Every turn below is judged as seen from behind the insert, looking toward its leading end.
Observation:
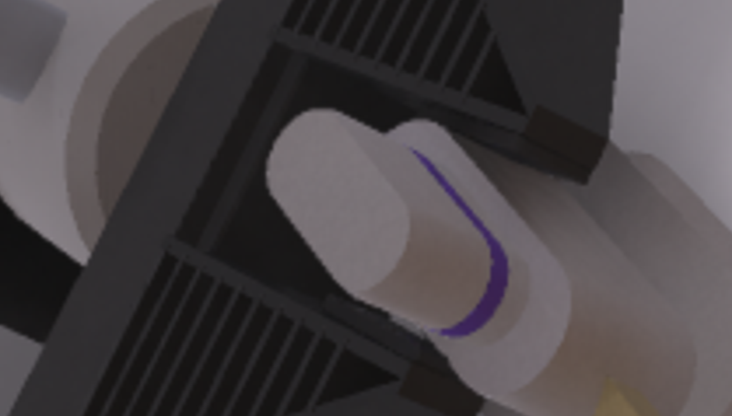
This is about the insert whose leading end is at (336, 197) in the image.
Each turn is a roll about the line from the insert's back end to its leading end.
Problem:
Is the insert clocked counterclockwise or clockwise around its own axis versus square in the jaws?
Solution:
Counterclockwise

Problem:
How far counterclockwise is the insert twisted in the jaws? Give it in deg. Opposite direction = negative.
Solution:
19
